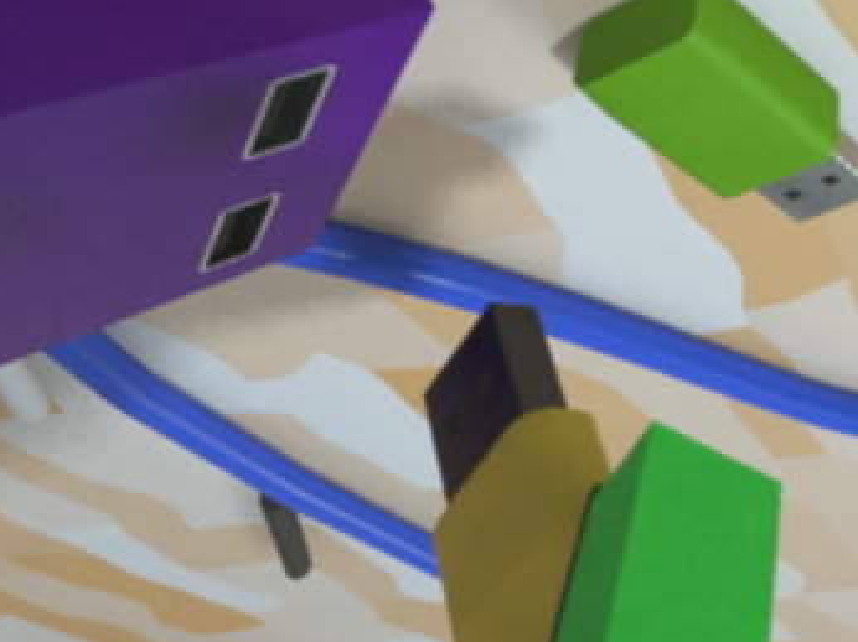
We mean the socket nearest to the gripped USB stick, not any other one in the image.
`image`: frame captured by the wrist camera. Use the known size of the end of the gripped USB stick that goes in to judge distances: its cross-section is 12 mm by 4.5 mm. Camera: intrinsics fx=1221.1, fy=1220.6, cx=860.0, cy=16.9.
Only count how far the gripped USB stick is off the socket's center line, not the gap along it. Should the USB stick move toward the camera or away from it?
toward

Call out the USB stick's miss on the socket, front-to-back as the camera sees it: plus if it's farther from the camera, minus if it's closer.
+1.3 mm

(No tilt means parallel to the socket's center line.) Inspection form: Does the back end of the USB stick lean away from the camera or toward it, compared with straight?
The back end leans 24.6° toward the camera.

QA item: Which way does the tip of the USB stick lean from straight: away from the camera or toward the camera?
The tip leans 24.6° away from the camera.

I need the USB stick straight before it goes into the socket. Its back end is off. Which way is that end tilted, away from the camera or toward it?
Toward the camera.

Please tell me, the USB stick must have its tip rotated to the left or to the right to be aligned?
To the left.

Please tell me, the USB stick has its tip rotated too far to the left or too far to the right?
Too far to the right.

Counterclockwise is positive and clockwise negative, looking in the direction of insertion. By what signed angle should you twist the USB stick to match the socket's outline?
+16.2°

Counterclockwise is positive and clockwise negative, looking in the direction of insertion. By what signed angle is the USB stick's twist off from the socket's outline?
-16.2°

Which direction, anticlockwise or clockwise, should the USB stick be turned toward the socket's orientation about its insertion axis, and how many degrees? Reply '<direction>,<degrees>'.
anticlockwise,16.2

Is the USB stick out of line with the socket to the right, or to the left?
right
